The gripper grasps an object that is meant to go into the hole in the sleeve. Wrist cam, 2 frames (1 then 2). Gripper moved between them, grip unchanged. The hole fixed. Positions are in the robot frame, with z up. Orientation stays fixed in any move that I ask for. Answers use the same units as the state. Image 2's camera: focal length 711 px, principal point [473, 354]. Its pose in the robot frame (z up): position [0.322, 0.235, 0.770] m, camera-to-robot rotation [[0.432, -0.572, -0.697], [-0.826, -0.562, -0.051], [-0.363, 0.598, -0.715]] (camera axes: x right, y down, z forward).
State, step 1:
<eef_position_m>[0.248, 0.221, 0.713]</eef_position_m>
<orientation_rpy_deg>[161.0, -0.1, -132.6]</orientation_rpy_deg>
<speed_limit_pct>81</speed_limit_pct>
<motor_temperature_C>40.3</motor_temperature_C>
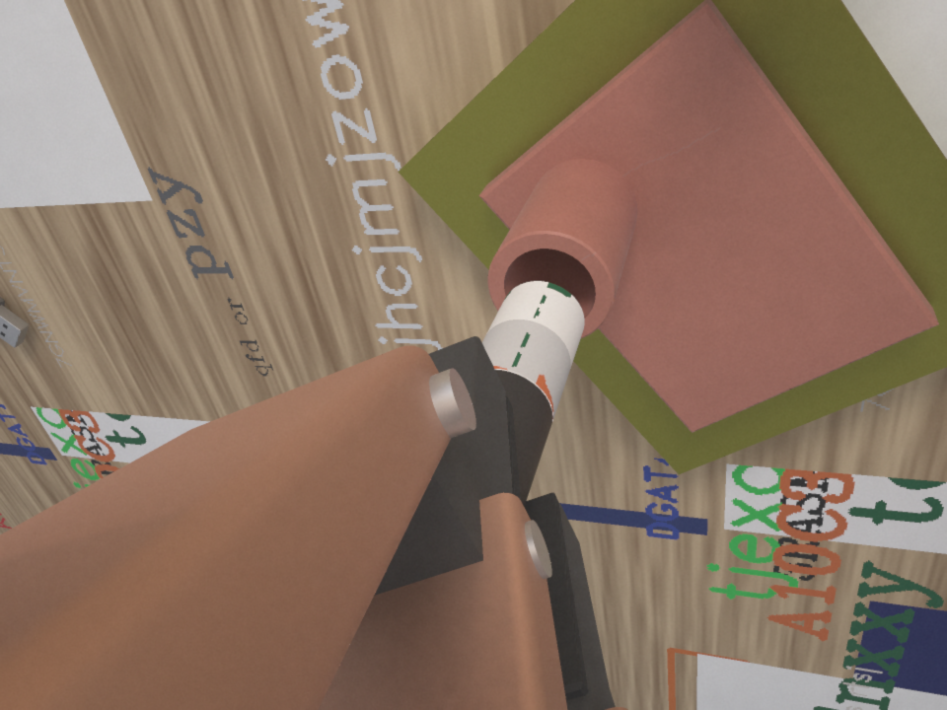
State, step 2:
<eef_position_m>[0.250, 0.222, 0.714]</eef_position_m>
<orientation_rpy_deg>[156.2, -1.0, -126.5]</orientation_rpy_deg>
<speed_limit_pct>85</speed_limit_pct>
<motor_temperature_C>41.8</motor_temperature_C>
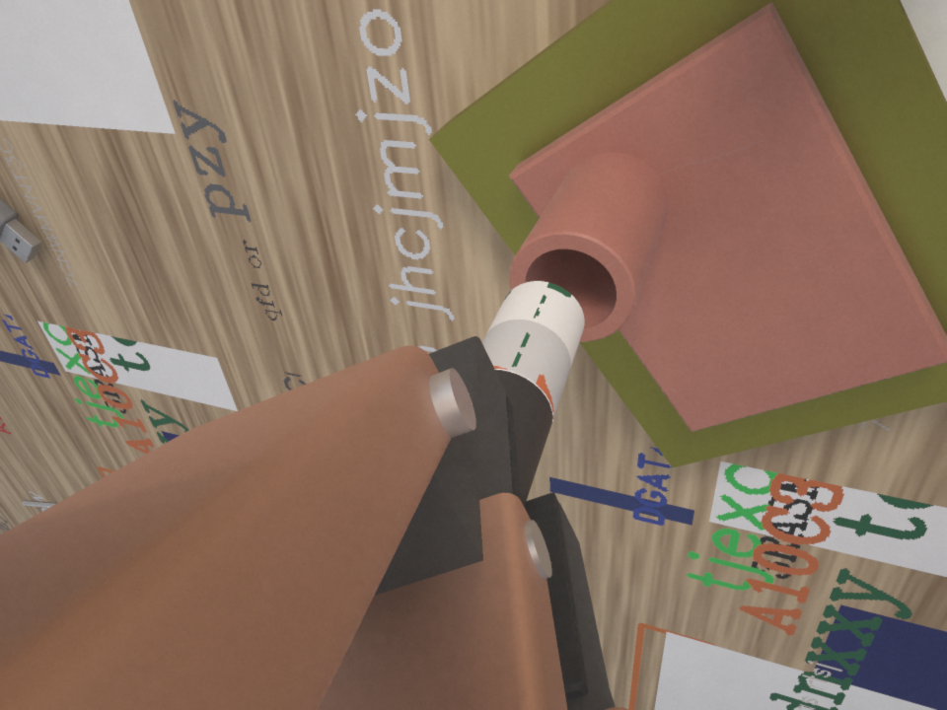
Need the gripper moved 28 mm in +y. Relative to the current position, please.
[0.000, 0.028, 0.000]

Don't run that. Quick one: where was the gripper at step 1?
[0.248, 0.221, 0.713]
